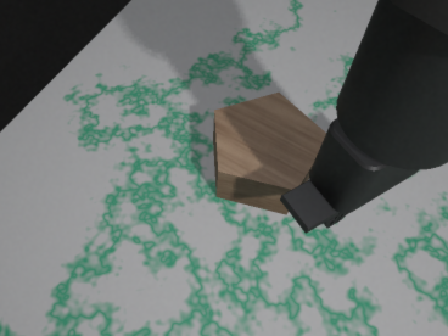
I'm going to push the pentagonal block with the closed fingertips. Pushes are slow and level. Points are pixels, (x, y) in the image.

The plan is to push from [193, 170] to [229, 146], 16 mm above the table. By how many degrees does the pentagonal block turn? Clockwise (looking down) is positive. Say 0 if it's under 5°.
22
